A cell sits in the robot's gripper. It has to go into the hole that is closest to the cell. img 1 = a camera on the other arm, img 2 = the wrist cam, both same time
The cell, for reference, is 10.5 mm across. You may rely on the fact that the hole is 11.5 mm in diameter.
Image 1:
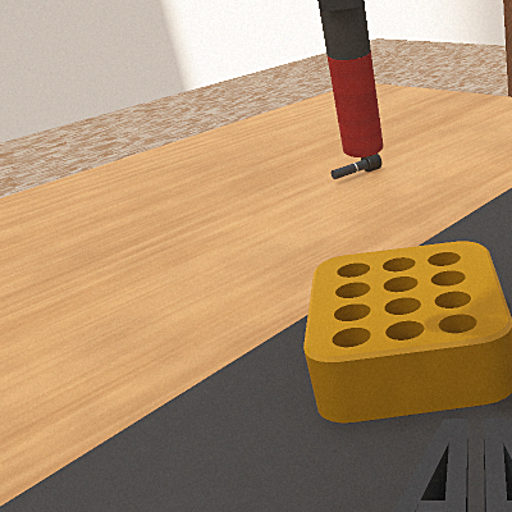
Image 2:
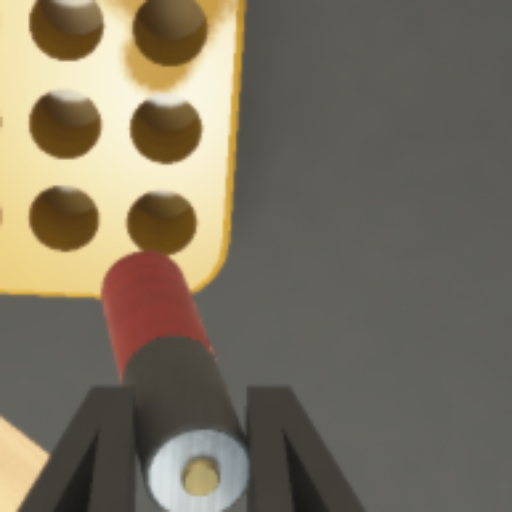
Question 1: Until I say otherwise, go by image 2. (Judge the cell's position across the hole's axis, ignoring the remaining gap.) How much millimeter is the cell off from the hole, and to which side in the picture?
1.6 mm to the left

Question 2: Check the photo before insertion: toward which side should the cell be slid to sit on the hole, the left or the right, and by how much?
The right, 1.6 mm

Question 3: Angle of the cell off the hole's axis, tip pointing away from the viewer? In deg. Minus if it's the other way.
1

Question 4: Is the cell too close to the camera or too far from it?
Too far

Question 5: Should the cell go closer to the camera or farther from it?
Closer
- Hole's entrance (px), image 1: (404, 330)
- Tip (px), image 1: (363, 149)
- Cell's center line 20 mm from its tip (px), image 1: (351, 71)
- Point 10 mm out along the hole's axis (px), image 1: (400, 300)
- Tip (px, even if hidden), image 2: (143, 289)
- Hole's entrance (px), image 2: (165, 129)
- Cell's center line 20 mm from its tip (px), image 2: (165, 361)
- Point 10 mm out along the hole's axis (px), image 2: (164, 149)
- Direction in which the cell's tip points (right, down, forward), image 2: [-0.15, -0.41, 0.90]
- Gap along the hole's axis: 53.5 mm
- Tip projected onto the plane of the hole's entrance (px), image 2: (154, 152)
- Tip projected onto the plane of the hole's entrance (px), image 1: (391, 329)

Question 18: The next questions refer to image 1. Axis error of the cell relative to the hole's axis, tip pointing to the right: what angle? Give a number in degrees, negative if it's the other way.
-1
